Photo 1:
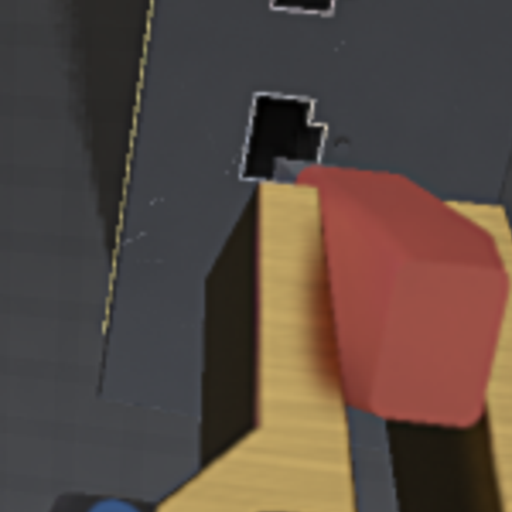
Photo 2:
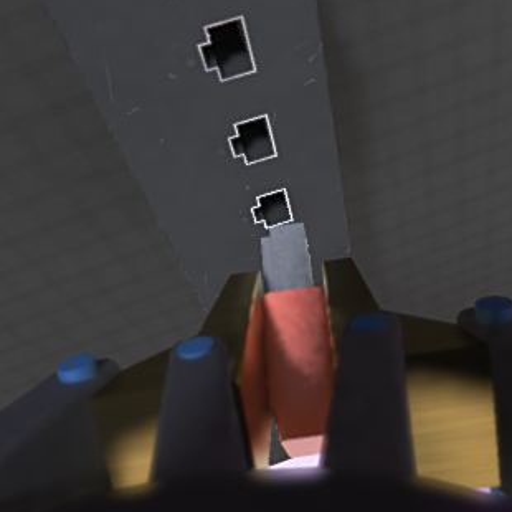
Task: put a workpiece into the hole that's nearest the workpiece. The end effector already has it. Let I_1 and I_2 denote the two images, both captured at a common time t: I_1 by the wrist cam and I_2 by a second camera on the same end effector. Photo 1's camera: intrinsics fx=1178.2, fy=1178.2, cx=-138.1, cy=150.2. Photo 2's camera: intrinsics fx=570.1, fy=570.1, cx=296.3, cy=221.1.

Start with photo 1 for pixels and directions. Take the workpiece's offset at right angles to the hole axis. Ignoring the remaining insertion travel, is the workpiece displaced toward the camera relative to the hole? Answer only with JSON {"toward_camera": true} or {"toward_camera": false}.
{"toward_camera": true}

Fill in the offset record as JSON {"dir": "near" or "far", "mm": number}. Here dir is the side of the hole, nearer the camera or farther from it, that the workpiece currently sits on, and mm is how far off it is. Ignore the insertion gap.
{"dir": "near", "mm": 2}

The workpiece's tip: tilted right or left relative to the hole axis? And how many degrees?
left, 13°

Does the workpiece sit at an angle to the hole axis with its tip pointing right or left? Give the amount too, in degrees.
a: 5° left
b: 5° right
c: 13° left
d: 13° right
c

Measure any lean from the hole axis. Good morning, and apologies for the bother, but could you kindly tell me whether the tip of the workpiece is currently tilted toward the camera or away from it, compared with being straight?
Away

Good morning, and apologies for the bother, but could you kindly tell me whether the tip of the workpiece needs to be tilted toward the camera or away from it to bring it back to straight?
Toward

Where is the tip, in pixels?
(295, 210)

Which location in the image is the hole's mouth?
(276, 139)

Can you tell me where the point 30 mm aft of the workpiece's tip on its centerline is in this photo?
(394, 302)

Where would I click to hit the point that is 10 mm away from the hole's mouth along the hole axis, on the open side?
(280, 164)

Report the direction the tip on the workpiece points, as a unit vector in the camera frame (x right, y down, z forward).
[0.07, -0.22, 0.97]

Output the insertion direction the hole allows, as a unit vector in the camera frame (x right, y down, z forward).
[0.26, -0.33, 0.91]

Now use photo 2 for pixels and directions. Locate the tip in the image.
(289, 239)

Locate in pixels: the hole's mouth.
(256, 140)

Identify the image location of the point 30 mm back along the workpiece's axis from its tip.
(306, 387)

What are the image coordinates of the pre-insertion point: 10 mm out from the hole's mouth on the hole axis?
(265, 168)

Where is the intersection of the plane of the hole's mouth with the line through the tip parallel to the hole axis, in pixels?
(257, 146)

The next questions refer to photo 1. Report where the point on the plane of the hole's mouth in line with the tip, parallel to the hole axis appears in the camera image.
(279, 127)
